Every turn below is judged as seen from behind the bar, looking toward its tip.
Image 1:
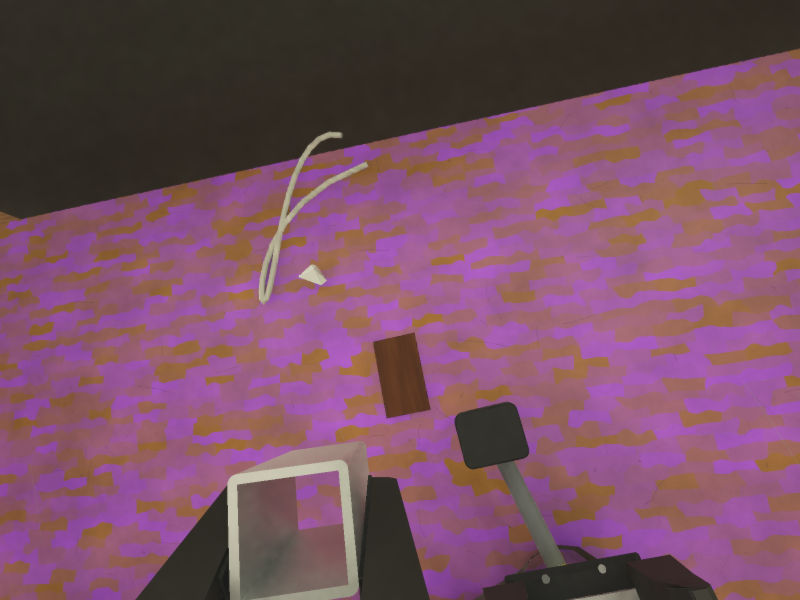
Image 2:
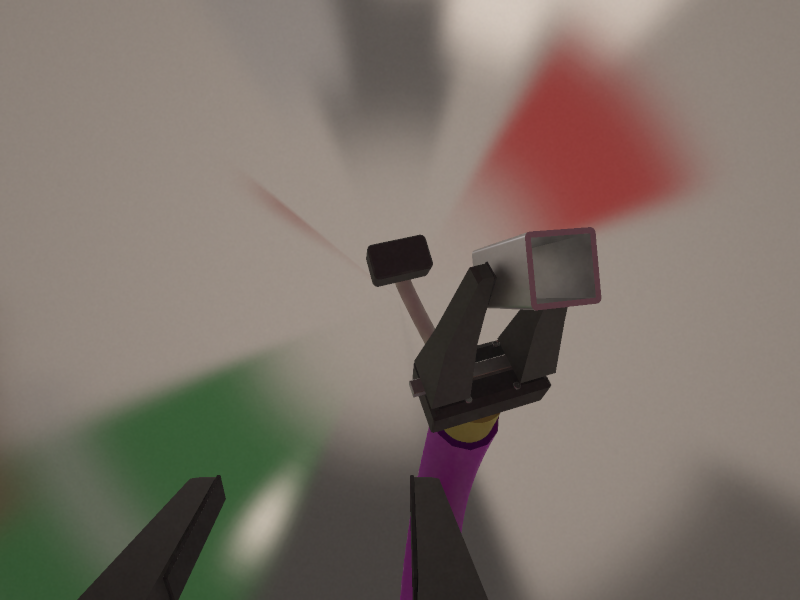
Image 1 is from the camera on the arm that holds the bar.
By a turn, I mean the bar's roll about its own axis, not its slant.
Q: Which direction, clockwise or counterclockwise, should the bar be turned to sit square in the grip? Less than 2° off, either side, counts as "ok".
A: clockwise

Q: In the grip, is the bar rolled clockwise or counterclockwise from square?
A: counterclockwise
